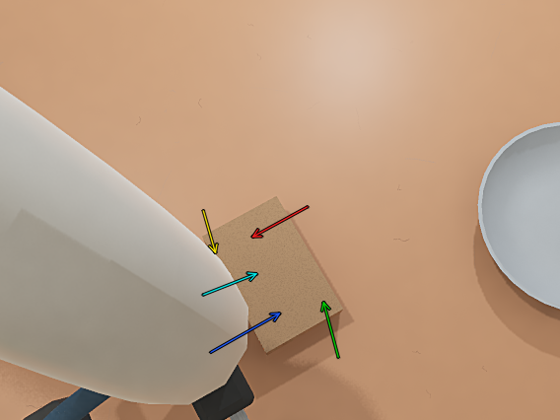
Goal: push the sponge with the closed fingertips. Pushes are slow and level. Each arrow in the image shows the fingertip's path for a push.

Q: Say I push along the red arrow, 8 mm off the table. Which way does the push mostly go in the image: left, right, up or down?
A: left

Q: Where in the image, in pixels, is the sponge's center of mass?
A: (271, 275)

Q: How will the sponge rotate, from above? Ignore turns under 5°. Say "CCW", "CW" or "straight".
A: CCW
